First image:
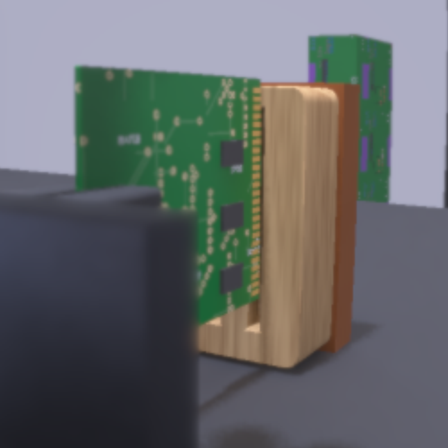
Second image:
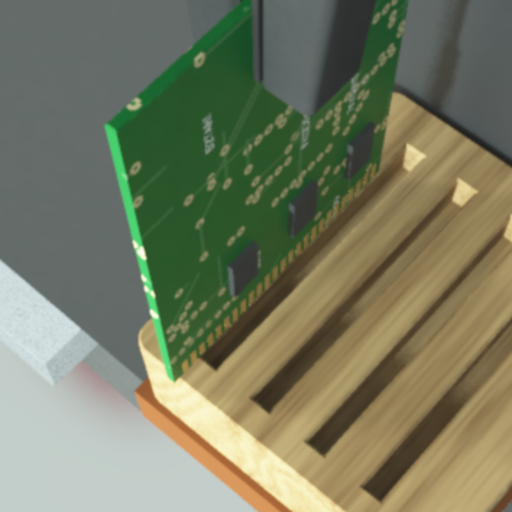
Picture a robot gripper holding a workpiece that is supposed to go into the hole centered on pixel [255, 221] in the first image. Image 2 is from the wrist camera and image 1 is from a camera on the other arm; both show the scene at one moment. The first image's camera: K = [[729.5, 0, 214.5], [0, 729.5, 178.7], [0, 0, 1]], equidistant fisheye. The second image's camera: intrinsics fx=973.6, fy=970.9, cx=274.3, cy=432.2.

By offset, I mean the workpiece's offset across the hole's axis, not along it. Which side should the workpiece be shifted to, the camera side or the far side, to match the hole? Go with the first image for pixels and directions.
The far side, 4.0 mm.
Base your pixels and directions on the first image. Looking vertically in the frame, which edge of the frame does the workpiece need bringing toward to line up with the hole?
The bottom edge
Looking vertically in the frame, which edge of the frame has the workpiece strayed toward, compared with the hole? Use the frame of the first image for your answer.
The top edge
